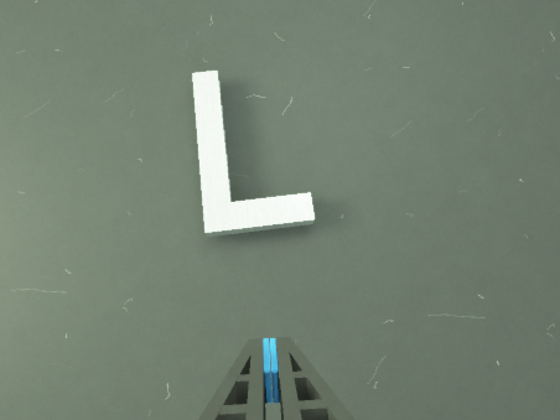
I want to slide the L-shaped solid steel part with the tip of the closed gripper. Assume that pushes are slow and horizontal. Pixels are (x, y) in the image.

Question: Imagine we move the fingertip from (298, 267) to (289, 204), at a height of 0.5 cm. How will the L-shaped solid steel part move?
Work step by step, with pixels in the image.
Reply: In the image, it goes mostly up.
The center of mass is at (230, 169).
The push's line passes right of the center of mass.
Pushing up, right of the center of mass, turns it counterclockwise.
Answer: It slides, and turns counterclockwise by about 10° (seen from above).
